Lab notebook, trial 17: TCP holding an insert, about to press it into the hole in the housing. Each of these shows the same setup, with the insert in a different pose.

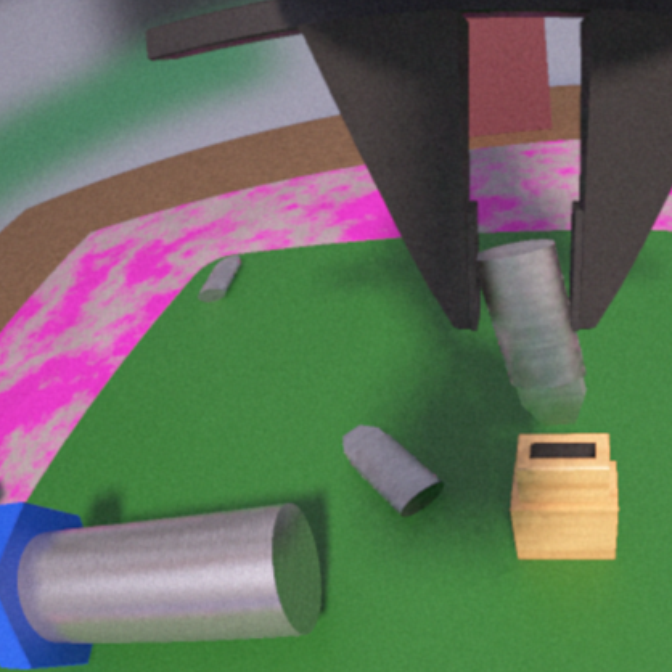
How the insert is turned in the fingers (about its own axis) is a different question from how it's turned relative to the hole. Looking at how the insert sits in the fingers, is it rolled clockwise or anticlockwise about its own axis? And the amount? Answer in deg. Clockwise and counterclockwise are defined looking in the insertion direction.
12° clockwise
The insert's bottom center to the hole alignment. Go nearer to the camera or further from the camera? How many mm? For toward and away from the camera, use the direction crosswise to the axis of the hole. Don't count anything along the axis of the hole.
1.6 mm further
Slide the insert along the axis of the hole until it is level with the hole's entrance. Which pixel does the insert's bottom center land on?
(562, 456)

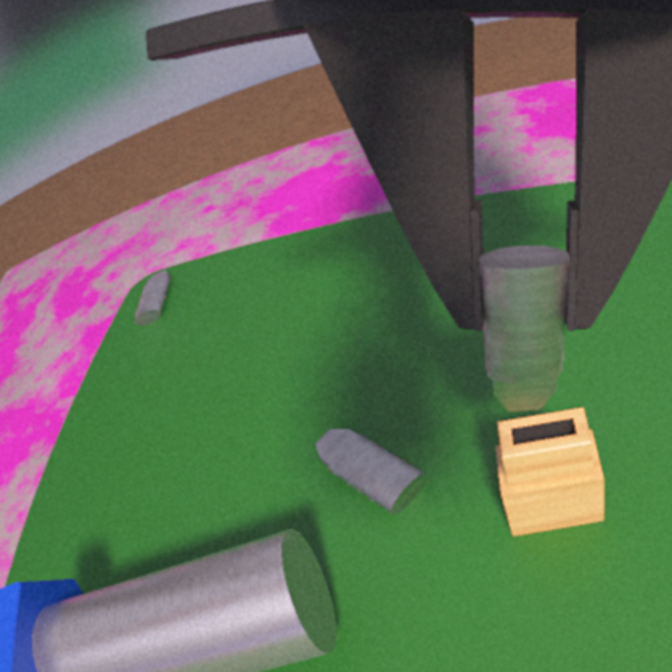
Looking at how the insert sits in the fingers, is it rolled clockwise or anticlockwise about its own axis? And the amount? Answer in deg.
6° anticlockwise
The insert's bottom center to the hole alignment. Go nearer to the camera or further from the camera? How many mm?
1.0 mm further
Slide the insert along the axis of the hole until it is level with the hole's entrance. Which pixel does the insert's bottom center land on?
(529, 437)

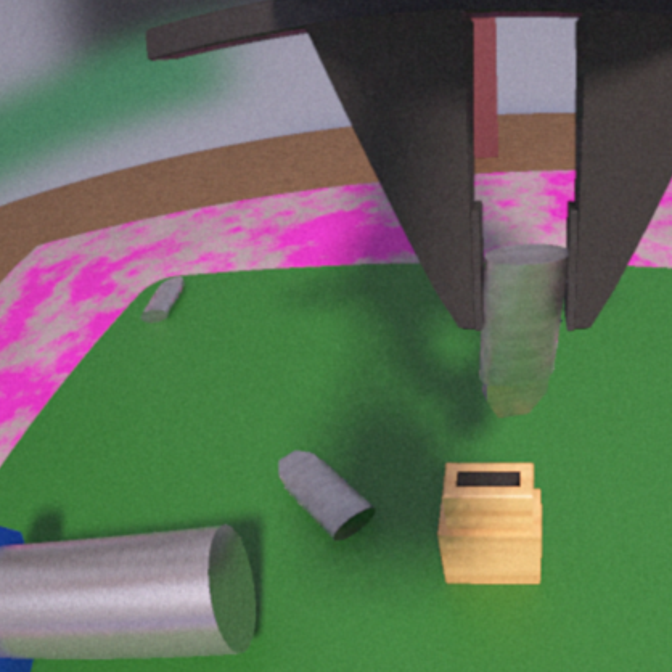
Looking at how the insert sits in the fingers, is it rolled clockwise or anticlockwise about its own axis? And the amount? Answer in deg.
18° anticlockwise
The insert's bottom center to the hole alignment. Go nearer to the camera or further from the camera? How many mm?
2.2 mm nearer
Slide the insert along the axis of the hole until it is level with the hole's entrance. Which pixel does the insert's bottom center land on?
(513, 470)

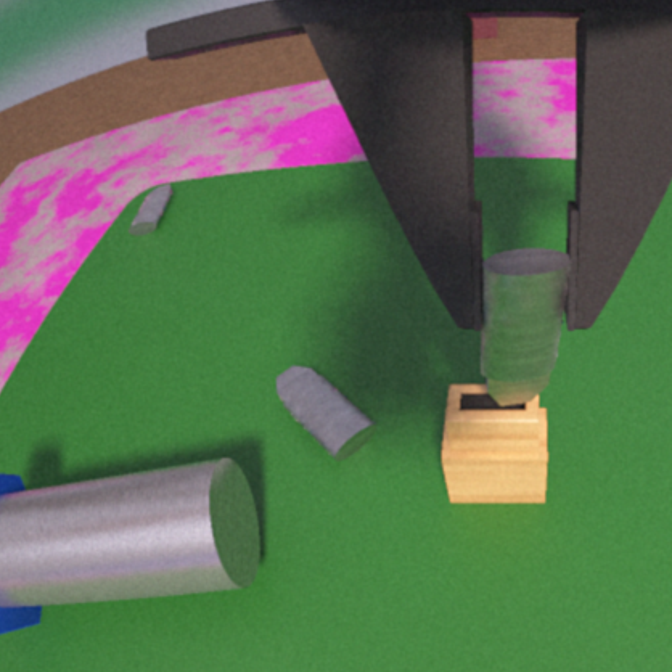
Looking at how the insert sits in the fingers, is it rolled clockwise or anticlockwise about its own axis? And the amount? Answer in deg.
13° anticlockwise
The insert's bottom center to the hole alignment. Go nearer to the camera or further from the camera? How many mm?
2.3 mm further
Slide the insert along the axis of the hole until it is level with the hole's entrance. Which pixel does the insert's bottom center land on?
(515, 409)

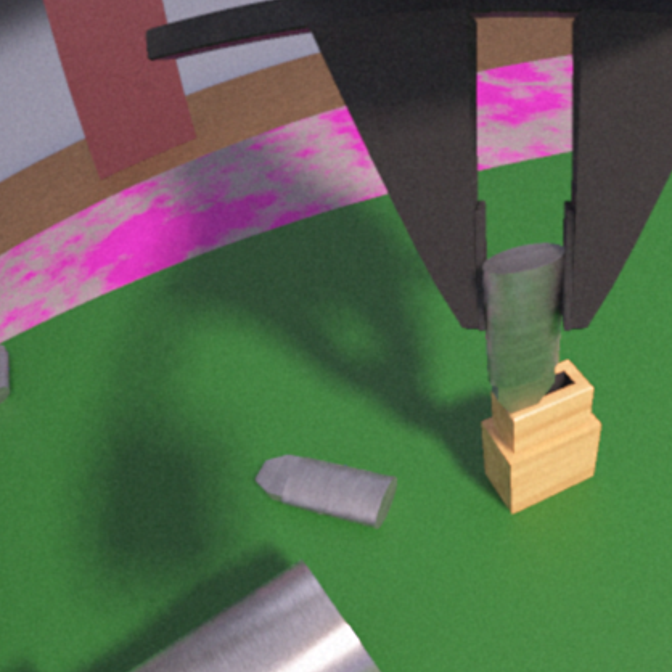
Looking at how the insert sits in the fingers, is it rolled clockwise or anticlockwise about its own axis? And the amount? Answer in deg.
27° anticlockwise
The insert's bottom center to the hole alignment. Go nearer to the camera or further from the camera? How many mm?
6.6 mm further
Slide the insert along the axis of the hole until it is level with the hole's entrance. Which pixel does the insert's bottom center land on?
(523, 410)

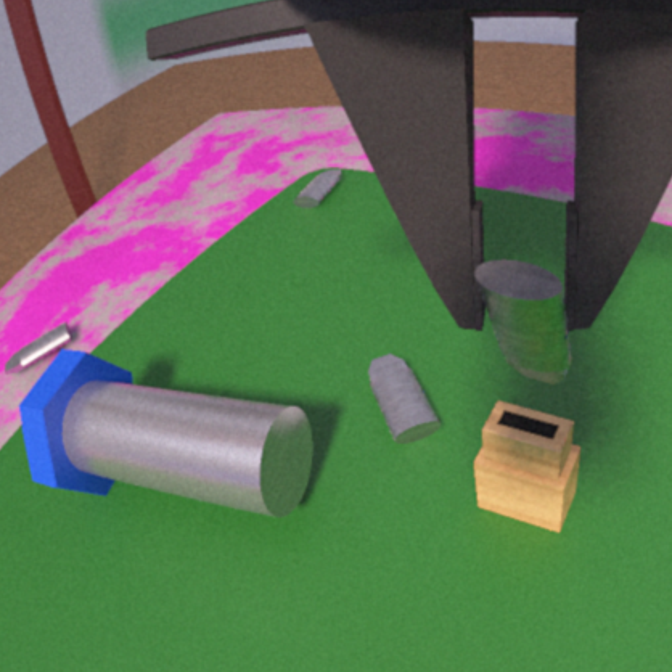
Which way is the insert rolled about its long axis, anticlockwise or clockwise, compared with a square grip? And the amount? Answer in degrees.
20° clockwise
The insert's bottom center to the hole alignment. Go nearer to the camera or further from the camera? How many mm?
2.3 mm further
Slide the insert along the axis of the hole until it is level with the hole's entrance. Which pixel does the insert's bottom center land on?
(539, 432)

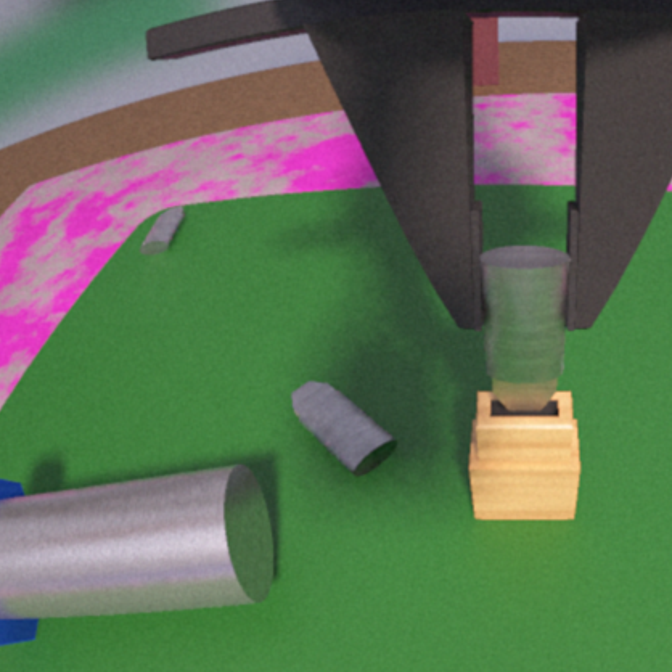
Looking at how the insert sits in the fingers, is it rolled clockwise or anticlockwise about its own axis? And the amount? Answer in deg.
0°
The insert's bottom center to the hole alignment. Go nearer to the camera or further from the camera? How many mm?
0.0 mm
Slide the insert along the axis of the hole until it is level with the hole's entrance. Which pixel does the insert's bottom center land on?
(524, 408)

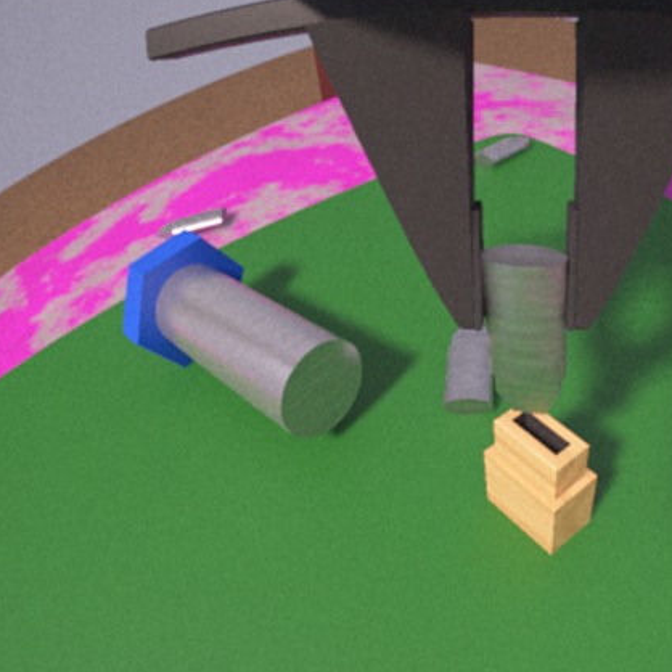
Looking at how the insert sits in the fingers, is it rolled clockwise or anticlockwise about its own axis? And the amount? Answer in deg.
11° clockwise
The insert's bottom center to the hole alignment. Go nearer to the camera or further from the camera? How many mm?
2.8 mm further
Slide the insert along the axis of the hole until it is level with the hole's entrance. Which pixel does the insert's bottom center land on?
(529, 441)
